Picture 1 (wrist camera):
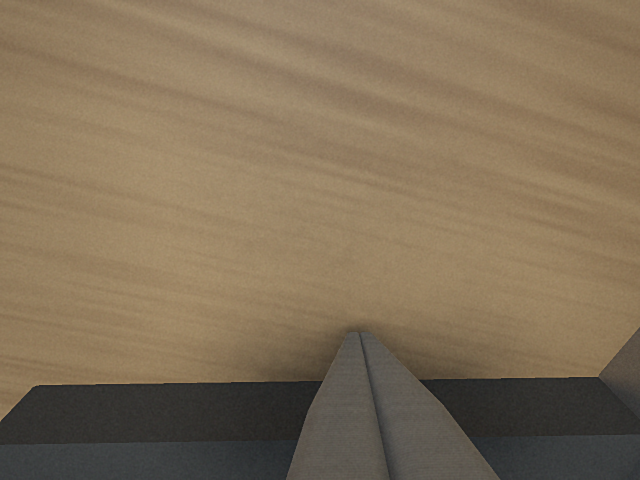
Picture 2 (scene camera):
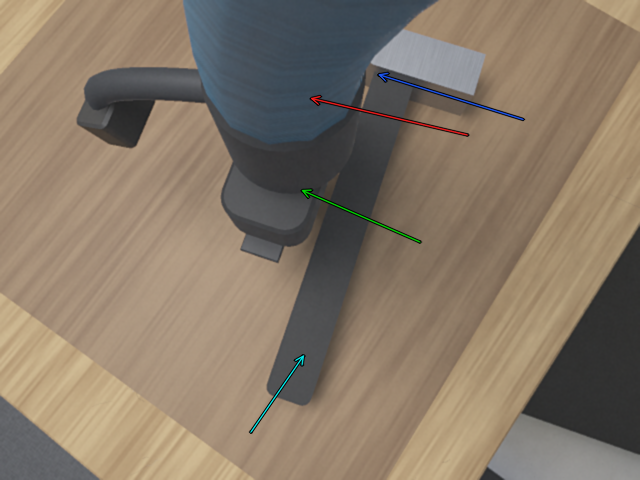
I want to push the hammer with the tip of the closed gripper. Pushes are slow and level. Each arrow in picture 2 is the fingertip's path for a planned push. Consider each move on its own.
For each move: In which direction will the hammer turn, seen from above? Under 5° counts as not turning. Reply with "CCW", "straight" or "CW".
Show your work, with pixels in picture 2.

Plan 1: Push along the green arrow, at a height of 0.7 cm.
Center of mass: (398, 82)
Path: (420, 241) to (302, 190)
Looking along the push, its line passes 9.8 cm left of the center of mass.
Pushing on the left turns it clockwise.
Answer: CW

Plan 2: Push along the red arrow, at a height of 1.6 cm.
Center of mass: (398, 82)
Path: (467, 135) to (311, 98)
Looking along the push, its line passes 2.7 cm left of the center of mass.
Pushing on the left turns it clockwise.
Answer: CW
